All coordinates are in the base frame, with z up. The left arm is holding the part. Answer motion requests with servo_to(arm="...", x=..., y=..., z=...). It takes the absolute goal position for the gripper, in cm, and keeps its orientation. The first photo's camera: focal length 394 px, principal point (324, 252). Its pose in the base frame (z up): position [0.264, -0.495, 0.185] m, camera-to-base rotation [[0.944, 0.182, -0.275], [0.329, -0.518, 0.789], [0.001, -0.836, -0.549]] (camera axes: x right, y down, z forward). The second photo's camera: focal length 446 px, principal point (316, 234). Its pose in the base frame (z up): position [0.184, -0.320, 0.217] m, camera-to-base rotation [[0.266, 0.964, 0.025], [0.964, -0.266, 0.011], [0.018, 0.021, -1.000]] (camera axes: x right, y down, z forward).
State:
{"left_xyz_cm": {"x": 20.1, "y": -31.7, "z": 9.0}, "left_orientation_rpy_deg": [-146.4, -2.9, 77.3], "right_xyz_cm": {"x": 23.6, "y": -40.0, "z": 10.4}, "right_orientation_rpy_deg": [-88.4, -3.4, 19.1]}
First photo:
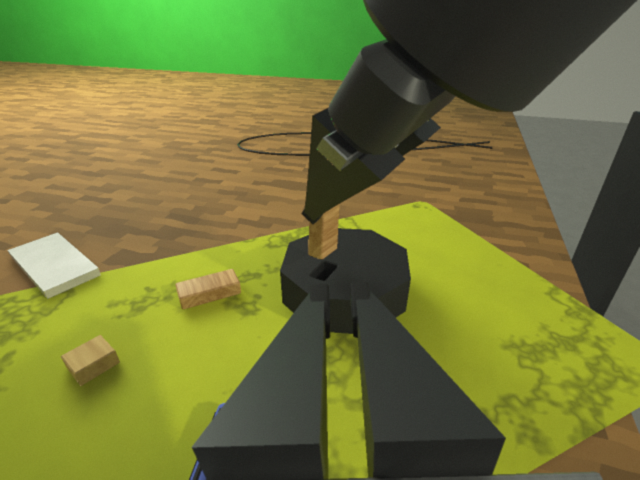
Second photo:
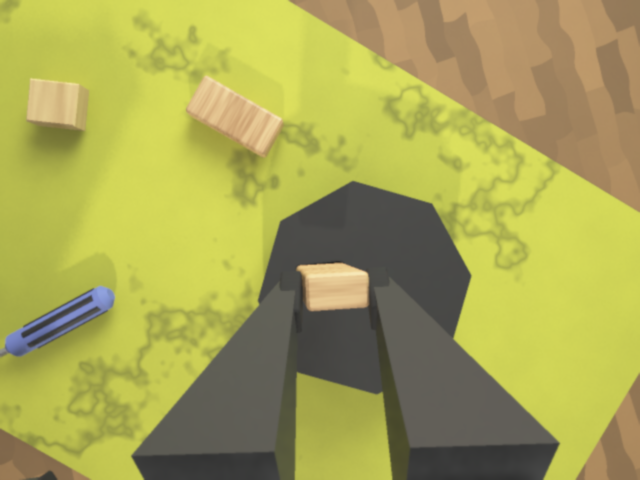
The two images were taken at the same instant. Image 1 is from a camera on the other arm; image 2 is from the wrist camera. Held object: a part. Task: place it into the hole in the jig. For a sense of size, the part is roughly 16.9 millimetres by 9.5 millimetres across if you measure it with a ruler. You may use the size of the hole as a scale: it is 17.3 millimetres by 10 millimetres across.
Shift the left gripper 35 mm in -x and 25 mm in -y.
servo_to(arm="left", x=16.6, y=-34.2, z=9.0)

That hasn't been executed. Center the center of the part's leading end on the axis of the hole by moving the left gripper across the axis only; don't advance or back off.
servo_to(arm="left", x=20.2, y=-31.7, z=9.0)

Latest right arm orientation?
[-88.4, -3.4, 19.1]
